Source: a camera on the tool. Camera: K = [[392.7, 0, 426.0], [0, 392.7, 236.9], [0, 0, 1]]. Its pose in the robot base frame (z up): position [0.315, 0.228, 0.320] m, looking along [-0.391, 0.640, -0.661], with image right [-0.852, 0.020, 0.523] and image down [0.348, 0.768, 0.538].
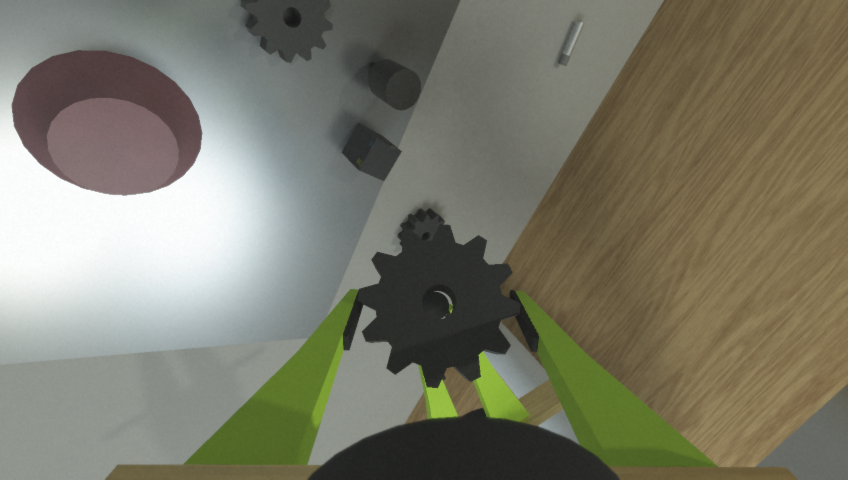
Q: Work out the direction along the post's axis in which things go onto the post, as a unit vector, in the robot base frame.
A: [-0.19, 0.87, -0.45]
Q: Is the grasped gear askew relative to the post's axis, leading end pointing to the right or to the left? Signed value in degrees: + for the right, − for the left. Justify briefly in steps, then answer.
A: Leading end at [437, 306]
10 mm back along its center line: [438, 303]
If it were straight, that would be at [439, 301]
The difference has a component of 1.0 px to the left
At about 2.68 px/mm, that's 1.0 / 2.68 = 0.4 mm
Its rear end leans asin(0.4 / 10) = 2° that way, so its leading end points to the right
So: 2
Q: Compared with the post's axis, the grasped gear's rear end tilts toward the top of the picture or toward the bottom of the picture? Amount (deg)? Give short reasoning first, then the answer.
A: Leading end at [437, 306]
10 mm back along its center line: [438, 303]
If it were straight, that would be at [439, 301]
The difference has a component of 2.3 px toward the bottom of the picture
At about 2.66 px/mm, that's 2.3 / 2.66 = 0.9 mm
Its rear end leans asin(0.9 / 10) = 5° that way, so its leading end points toward the top of the picture
So: down, 5°
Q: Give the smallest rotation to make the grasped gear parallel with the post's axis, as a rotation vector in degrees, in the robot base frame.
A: [3, -1, -4]
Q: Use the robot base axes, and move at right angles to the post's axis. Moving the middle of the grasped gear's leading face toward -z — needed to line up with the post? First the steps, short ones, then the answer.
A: Move to the right ≈ 0.0 mm, along [-0.86, 0.07, 0.50]
Move toward the bottom of the picture ≈ -2.4 mm, along [0.47, 0.48, 0.74]
z: 0.0 × 0.5 + -2.4 × 0.74 = -1.8 mm
So: yes
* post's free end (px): [435, 305]
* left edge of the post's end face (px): [420, 305]
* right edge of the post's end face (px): [449, 305]
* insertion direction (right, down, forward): [-0.06, 0.36, 0.93]
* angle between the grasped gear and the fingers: 34°
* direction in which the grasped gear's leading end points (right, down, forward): [-0.02, 0.28, 0.96]
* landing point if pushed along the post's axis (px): [435, 311]
